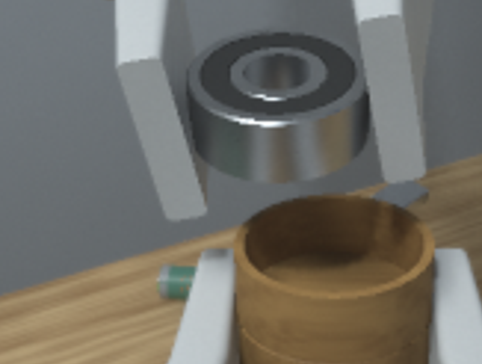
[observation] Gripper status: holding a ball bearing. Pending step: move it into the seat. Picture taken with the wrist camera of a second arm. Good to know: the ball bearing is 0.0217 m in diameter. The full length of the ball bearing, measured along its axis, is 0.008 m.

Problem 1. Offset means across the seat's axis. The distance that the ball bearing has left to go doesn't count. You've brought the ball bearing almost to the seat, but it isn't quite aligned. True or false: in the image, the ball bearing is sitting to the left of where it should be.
True

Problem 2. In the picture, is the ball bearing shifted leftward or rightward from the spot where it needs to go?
It's shifted leftward.

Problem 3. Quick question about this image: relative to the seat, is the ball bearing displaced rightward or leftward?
It's displaced leftward.

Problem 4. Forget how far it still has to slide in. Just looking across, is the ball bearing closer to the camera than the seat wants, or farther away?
farther away

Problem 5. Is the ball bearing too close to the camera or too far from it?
Too far

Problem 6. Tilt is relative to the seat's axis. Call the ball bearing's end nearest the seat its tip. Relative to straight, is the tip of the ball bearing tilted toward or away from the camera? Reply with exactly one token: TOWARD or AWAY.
AWAY

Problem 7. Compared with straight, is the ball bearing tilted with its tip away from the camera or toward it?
It's tilted with its tip away from the camera.

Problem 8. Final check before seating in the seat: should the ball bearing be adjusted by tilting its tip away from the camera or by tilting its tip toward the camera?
It should be adjusted by tilting its tip 9.2° toward the camera.
